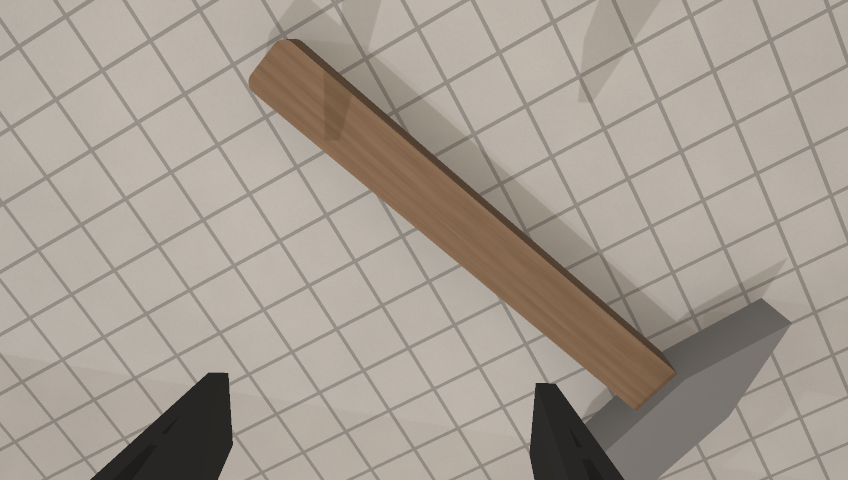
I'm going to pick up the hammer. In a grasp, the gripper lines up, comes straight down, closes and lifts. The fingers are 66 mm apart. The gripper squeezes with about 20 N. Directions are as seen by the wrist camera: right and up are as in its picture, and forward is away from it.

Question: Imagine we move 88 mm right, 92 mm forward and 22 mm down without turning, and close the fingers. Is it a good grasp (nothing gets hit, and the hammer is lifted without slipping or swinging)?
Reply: Yes

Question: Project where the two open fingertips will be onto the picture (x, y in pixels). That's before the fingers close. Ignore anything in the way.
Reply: (552, 406) and (738, 412)
